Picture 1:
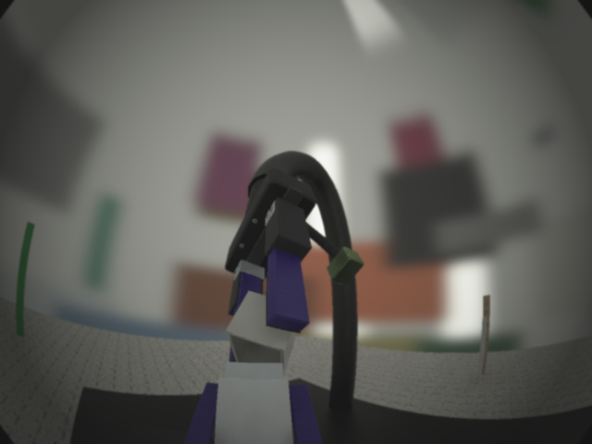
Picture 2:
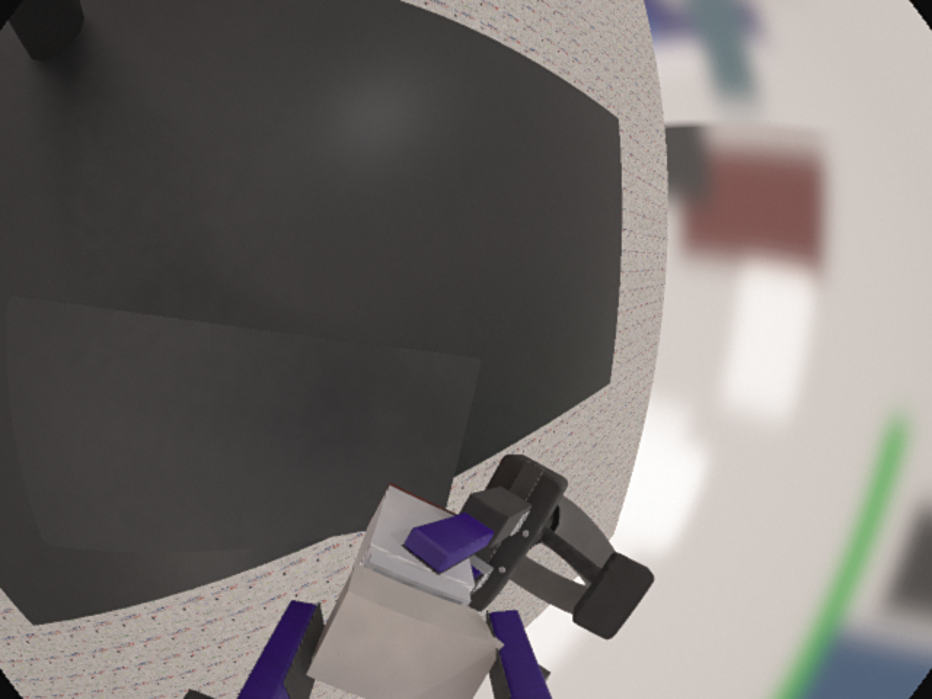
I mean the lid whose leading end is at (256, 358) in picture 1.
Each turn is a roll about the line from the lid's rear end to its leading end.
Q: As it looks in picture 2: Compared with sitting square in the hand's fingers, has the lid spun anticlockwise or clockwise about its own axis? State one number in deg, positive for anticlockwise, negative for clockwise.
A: -25

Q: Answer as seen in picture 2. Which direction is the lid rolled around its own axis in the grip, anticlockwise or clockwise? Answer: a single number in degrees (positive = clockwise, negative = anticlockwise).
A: +25

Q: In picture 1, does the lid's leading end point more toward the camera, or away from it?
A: Toward

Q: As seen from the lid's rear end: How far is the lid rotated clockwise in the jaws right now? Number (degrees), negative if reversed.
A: +25
